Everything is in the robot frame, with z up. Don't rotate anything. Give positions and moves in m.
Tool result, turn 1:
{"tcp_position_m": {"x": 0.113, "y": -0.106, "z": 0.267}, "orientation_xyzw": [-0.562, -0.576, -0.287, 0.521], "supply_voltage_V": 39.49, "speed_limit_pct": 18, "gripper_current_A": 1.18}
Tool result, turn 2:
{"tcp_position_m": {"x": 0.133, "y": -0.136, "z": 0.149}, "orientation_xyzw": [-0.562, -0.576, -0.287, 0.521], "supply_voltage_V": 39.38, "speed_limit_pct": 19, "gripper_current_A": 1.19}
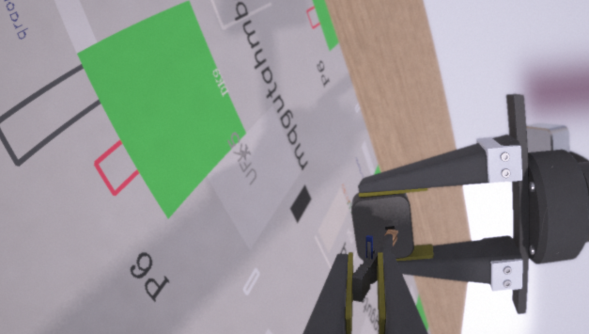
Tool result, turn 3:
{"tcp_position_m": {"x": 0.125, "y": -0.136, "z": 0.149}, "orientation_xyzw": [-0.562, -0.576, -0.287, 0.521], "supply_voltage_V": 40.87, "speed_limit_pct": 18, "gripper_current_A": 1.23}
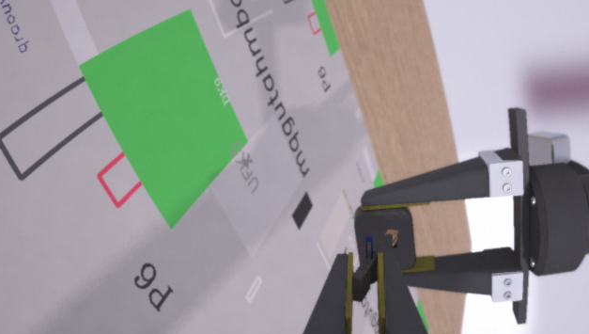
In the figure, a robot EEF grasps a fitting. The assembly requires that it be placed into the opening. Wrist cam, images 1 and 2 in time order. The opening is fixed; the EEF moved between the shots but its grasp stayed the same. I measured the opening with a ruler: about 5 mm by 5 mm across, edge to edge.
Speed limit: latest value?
18%
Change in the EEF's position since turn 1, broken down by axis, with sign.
{"x": 0.012, "y": -0.030, "z": -0.118}
